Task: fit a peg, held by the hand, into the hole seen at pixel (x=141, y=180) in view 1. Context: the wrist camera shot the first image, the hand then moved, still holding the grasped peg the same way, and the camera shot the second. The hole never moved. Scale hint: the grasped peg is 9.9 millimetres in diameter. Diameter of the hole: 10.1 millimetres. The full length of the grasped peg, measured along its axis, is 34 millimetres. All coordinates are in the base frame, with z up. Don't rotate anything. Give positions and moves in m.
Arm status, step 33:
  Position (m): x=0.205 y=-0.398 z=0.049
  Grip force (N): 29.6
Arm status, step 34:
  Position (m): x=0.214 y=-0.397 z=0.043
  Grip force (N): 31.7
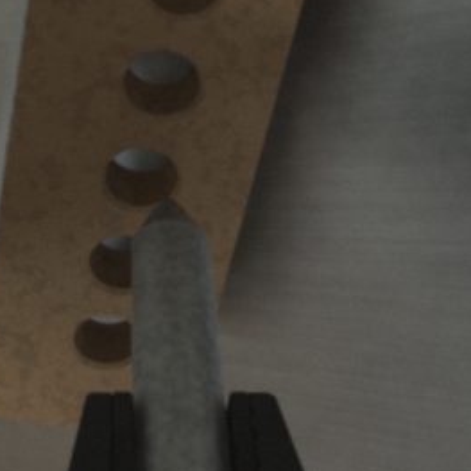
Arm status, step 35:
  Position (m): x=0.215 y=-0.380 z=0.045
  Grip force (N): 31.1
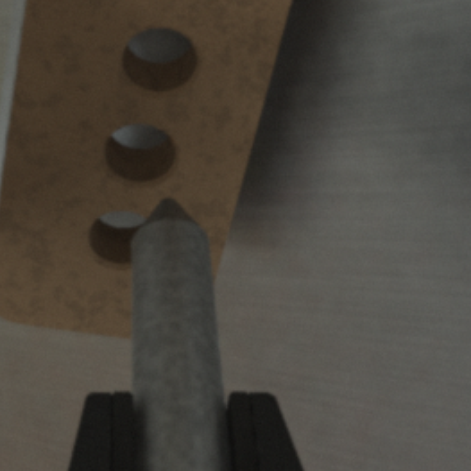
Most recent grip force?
31.1 N
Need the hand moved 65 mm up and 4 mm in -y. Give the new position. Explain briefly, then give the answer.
Now at x=0.215 y=-0.380 z=0.045
Move by x=0.000 y=-0.004 z=0.065
x: 0.215 + 0.000 = 0.215
y: -0.380 - 0.004 = -0.384
z: 0.045 + 0.065 = 0.110
Answer: x=0.215 y=-0.384 z=0.110
